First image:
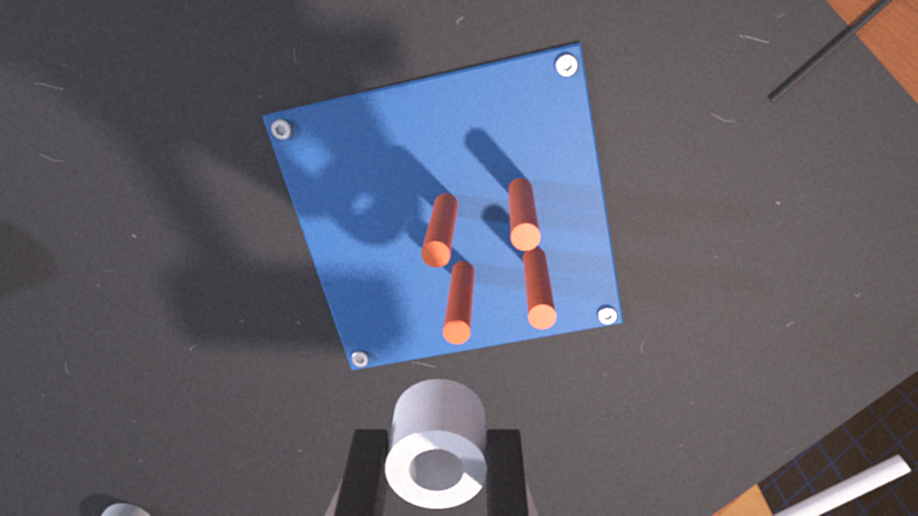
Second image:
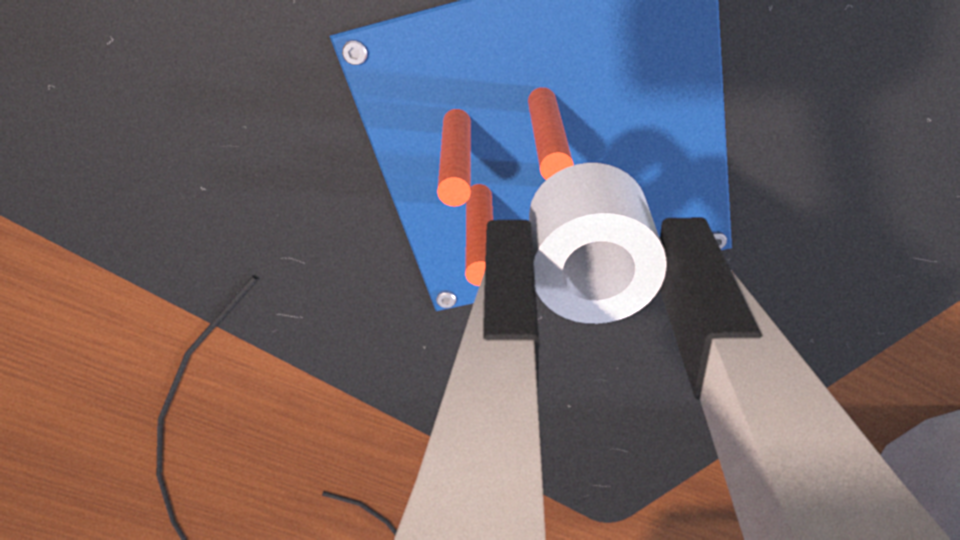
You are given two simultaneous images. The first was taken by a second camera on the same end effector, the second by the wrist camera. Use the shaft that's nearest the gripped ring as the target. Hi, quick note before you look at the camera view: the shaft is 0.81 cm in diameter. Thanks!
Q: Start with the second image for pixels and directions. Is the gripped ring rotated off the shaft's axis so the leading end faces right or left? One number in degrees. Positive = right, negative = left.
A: +2
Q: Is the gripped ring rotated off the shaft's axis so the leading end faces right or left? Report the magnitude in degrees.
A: Right, 2°
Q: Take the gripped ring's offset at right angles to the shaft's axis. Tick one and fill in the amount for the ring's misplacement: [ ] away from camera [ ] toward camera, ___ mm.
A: Toward camera, 5 mm
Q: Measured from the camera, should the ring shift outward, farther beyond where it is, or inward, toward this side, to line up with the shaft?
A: Outward
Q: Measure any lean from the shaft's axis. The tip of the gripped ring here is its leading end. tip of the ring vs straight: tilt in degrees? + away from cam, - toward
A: +2°
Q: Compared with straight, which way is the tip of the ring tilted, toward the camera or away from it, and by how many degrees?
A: Away from the camera, 2°
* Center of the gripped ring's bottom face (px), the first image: x=439, y=415
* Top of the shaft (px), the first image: x=456, y=332
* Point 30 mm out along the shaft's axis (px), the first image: x=449, y=392
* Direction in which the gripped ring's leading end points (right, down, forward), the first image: [0.00, -0.42, 0.91]
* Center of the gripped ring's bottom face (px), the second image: x=587, y=215
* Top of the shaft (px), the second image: x=556, y=167
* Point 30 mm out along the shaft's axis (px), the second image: x=571, y=235
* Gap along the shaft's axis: 32 mm
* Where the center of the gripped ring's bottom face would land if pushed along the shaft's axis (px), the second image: x=568, y=145
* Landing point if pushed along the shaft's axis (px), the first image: x=448, y=348
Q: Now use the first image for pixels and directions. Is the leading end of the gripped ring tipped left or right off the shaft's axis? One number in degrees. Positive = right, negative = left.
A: -2
